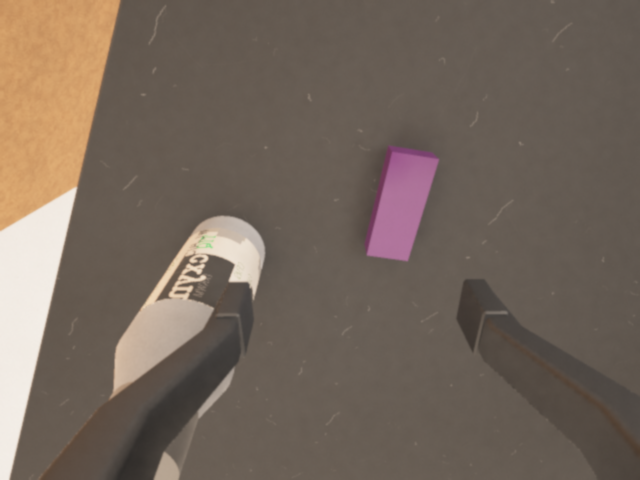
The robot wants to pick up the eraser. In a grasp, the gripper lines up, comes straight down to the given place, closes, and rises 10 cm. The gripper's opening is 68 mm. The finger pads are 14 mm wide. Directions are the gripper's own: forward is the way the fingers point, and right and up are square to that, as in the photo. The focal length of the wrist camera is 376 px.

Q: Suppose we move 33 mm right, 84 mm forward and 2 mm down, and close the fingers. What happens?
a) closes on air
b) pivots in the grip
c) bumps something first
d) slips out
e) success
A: e

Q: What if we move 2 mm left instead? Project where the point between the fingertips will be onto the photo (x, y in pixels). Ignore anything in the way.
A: (347, 300)

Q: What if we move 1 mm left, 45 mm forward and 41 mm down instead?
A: (343, 312)

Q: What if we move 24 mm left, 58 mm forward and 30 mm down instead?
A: (297, 279)

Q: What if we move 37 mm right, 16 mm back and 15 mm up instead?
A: (497, 290)
